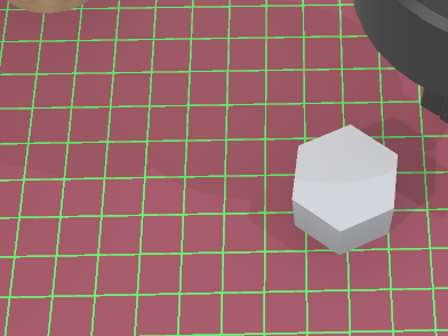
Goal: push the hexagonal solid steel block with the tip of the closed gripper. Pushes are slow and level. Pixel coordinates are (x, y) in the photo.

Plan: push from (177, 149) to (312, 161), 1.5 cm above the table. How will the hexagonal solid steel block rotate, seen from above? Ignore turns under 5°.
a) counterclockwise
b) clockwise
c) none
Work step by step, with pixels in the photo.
In the photo, it goes mostly right.
The center of mass is at (344, 190).
The push's line passes above the center of mass.
Pushing right, above the center of mass, turns it clockwise.
Answer: b
